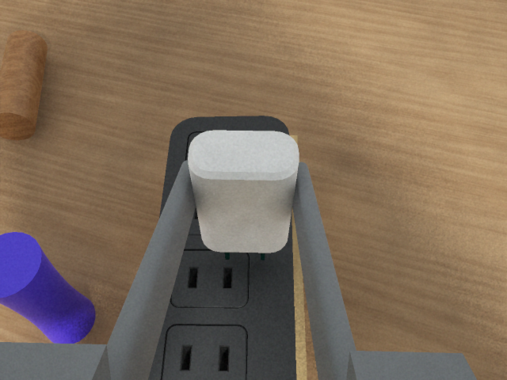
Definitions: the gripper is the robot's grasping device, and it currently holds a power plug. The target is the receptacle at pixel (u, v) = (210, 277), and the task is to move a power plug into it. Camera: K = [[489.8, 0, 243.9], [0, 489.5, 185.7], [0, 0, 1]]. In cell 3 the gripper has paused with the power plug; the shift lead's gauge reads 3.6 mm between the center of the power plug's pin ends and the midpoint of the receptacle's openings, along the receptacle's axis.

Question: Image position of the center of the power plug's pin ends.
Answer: (245, 252)
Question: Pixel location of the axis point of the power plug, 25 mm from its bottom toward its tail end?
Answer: (244, 219)
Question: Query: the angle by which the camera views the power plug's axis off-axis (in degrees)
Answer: 25°
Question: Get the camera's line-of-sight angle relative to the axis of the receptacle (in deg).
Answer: 23°
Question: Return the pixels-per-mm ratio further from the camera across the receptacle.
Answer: 2.6
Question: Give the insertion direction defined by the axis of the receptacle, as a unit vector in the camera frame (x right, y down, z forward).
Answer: [0.06, 0.54, 0.84]
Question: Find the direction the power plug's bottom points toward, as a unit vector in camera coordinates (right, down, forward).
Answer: [0.01, 0.54, 0.84]
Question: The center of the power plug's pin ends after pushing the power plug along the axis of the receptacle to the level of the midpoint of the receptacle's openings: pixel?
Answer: (245, 256)
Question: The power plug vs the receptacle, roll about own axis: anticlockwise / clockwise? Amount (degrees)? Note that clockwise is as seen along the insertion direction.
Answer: 0°
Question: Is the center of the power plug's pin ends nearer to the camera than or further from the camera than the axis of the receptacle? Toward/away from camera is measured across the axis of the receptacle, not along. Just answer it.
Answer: Further
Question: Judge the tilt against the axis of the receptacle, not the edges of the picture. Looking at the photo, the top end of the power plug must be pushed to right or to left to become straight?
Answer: left
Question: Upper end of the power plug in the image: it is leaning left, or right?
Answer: right
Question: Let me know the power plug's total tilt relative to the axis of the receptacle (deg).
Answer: 3°
